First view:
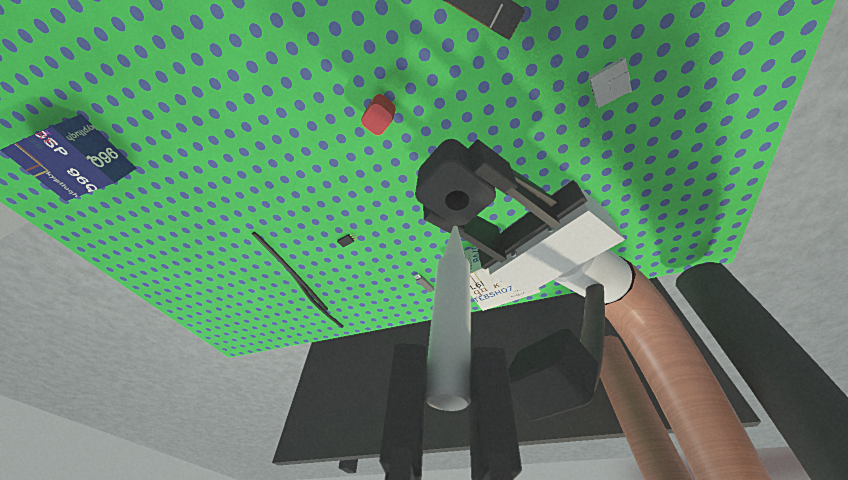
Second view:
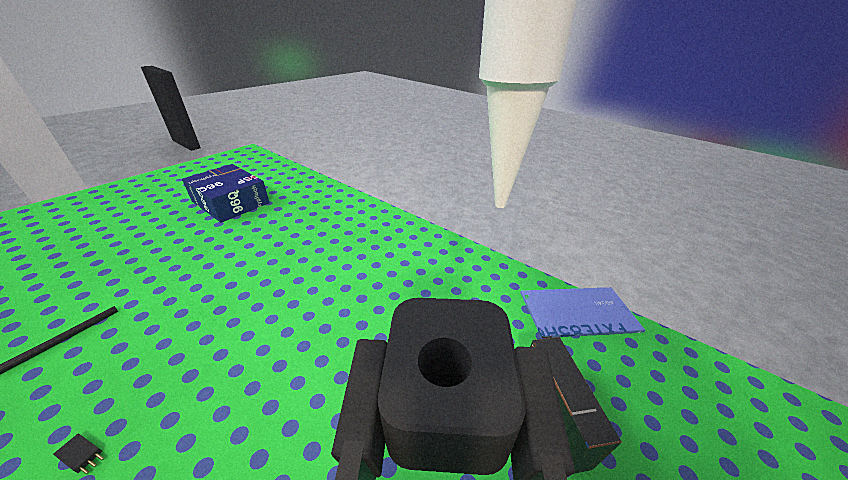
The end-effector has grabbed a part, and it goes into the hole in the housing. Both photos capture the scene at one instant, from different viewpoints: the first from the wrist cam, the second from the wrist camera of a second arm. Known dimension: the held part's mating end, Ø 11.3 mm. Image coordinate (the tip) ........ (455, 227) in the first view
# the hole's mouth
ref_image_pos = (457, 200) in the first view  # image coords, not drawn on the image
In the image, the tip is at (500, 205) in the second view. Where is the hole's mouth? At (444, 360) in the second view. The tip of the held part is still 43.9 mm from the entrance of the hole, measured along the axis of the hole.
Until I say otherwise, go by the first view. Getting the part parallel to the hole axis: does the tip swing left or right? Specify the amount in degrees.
left, 2.2°
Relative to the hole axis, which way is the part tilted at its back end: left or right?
left
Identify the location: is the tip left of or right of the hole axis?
left
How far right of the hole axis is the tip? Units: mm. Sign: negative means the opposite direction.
-1.2
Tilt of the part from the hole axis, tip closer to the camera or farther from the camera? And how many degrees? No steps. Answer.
farther, 1.9°
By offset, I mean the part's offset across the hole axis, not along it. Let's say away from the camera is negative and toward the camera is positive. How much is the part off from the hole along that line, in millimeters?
+16.2 mm
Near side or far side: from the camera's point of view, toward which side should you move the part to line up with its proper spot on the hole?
Far side
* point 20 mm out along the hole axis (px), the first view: (457, 221)
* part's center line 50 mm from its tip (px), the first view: (451, 312)
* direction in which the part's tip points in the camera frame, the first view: [0.10, -0.67, 0.74]
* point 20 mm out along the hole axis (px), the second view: (447, 314)
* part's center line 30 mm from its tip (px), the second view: (522, 51)
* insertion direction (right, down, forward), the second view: [0.01, 0.80, 0.60]
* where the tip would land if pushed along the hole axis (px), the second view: (480, 327)
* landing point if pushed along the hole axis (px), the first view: (454, 178)
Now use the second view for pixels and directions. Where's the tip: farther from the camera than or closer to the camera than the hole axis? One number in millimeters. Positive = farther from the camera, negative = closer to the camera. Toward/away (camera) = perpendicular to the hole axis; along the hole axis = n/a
13.3
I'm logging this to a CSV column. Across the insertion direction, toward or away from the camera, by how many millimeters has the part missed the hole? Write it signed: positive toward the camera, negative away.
-13.3
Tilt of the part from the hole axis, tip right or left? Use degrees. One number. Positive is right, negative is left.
0.5
